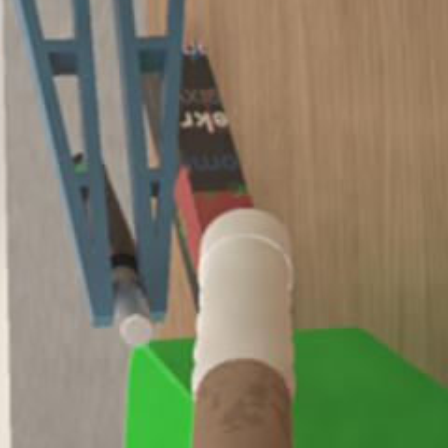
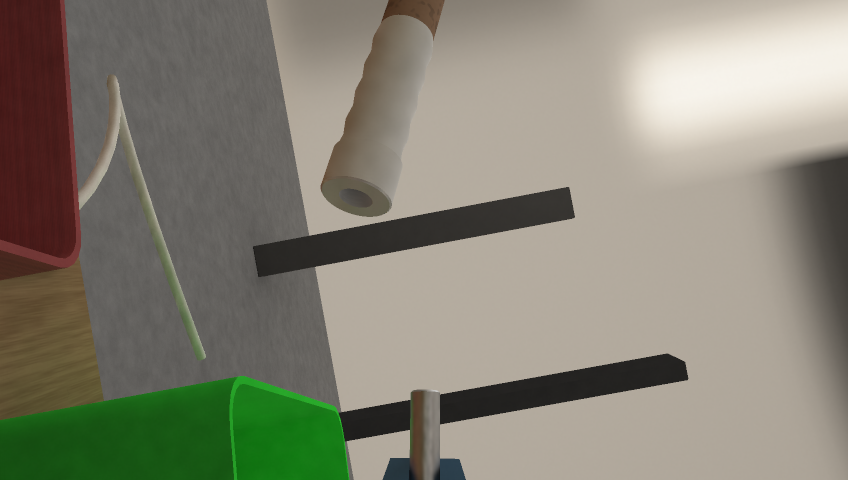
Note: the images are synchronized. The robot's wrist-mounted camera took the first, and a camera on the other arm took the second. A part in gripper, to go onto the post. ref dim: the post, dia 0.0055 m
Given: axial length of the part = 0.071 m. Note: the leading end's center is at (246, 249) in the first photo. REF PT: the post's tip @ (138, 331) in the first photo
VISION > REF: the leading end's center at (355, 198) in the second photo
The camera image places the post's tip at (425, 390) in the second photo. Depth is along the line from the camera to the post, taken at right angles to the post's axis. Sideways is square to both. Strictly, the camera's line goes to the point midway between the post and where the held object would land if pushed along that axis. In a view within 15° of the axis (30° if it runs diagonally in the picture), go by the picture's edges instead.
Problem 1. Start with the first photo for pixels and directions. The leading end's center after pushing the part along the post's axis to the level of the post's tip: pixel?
(210, 195)

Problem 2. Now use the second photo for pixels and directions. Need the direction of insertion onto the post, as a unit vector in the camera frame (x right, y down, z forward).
[-0.01, 0.95, -0.32]

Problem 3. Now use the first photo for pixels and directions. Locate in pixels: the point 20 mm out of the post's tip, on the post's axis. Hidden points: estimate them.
(154, 379)

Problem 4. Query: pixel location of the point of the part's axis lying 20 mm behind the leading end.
(244, 321)

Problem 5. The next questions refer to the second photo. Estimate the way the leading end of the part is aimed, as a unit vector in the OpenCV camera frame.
[-0.21, 0.86, -0.46]

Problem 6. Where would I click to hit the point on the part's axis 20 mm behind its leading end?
(384, 106)

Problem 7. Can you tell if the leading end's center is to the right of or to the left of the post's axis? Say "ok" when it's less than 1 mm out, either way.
left

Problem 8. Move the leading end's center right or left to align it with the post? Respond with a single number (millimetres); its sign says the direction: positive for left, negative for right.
-13.2

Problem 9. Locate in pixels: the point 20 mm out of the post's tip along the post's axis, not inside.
(426, 286)

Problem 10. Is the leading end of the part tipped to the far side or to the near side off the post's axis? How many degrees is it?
9° to the near side

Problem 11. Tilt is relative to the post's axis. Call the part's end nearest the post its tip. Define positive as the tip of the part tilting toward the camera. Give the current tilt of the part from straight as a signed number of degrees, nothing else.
9

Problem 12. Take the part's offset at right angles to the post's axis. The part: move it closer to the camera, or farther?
Farther

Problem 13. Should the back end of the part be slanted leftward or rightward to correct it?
It should be slanted leftward.

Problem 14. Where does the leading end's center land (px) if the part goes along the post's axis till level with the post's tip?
(347, 374)
